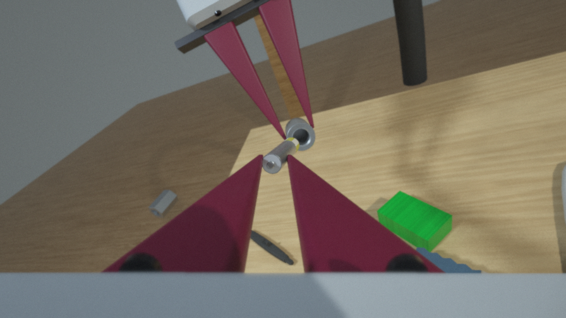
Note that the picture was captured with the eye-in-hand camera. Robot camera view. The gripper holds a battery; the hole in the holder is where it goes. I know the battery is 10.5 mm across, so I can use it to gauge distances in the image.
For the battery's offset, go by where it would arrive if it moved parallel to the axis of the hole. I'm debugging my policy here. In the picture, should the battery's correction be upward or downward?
Upward
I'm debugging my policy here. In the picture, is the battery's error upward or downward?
Downward
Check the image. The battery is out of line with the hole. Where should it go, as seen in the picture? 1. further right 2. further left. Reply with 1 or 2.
1
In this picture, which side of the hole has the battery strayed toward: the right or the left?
It has strayed toward the left.
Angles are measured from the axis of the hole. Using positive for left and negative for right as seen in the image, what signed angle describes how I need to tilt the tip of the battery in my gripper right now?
16°
